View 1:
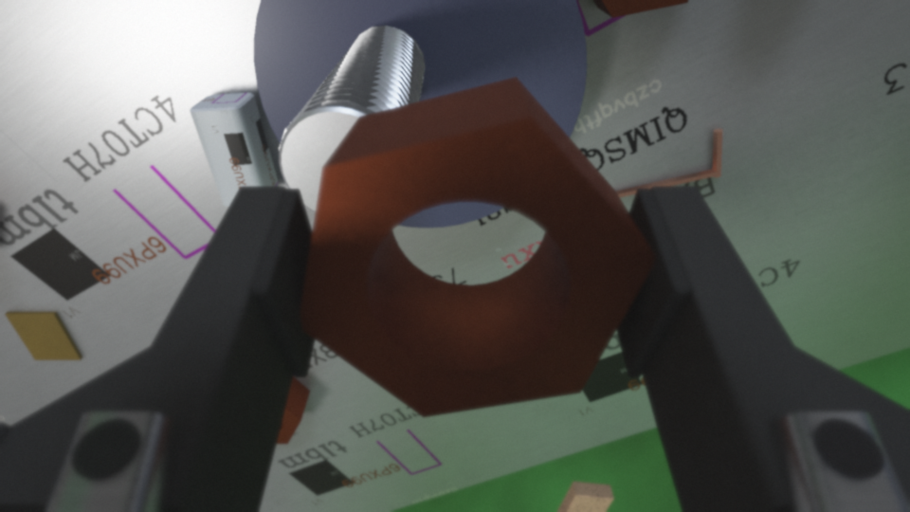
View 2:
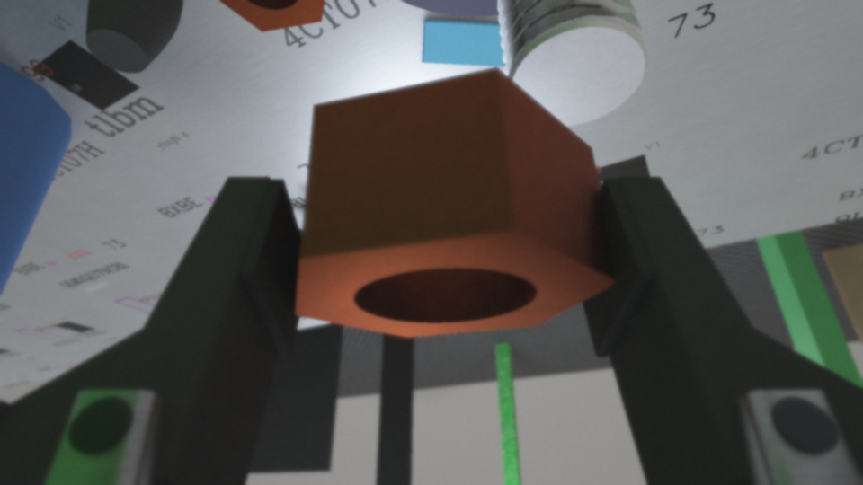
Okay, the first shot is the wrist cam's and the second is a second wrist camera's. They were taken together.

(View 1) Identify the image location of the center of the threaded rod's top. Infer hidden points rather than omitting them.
(340, 169)
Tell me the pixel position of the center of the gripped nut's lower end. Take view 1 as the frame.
(468, 219)
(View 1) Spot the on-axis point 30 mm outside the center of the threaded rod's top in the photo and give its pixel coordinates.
(299, 261)
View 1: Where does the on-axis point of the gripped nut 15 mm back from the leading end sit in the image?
(468, 270)
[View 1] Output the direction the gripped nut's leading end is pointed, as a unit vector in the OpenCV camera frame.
[0.03, -0.51, 0.86]
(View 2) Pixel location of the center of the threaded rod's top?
(576, 82)
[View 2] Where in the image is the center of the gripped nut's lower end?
(439, 171)
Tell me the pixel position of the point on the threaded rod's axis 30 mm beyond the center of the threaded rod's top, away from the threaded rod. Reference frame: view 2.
(606, 237)
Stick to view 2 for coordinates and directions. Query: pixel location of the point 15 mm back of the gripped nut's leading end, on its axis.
(443, 262)
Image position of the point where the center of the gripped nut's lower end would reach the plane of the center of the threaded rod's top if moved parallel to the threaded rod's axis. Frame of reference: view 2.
(438, 82)
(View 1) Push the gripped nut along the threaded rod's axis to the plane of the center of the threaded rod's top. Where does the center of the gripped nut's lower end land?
(466, 169)
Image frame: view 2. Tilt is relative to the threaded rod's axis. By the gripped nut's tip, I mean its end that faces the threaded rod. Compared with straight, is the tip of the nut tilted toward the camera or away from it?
The tip is tilted 4° toward the camera.
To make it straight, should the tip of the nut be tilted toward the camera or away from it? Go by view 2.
The tip should be tilted 4° away from the camera.
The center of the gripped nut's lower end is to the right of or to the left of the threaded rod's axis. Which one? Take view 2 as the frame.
Left
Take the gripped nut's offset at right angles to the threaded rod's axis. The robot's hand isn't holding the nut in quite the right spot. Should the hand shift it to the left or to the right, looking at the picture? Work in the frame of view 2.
It should shift it to the right.
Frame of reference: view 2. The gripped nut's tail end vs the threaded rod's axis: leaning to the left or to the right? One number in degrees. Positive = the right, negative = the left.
1
